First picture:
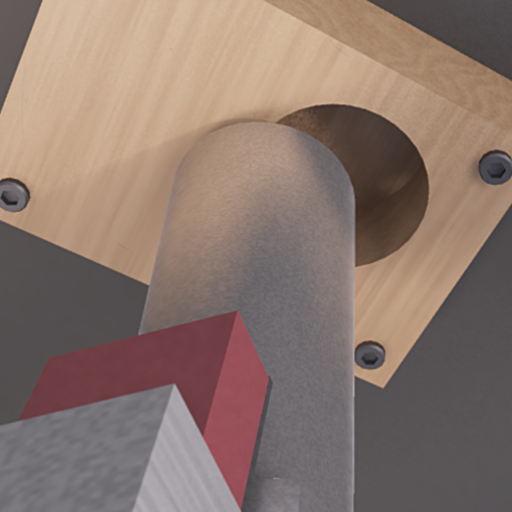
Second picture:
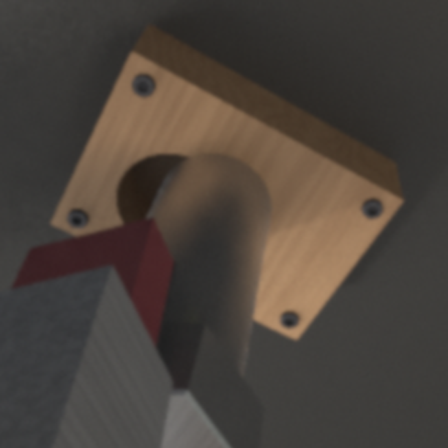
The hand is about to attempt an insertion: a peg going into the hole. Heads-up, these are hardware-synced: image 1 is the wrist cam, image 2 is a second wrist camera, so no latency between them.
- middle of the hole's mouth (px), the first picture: (337, 189)
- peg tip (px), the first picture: (264, 203)
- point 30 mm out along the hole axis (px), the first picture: (325, 299)
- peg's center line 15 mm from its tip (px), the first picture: (257, 261)
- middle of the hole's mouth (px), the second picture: (172, 205)
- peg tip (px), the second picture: (215, 206)
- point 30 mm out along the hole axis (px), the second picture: (151, 273)
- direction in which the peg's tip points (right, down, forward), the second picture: [0.07, -0.50, 0.87]
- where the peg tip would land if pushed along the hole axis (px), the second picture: (216, 201)
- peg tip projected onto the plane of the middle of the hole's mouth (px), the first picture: (265, 196)
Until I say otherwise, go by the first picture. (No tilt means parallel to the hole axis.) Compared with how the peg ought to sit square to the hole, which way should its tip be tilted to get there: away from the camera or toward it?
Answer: Away from the camera
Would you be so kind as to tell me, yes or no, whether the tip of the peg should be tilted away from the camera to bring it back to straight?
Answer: Yes
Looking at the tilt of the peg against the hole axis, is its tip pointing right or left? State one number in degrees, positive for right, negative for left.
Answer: -3
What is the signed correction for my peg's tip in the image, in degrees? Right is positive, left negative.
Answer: 3°
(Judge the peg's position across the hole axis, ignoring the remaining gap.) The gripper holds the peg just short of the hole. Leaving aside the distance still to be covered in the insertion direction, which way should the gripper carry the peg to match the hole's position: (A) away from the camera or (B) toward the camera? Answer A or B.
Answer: B
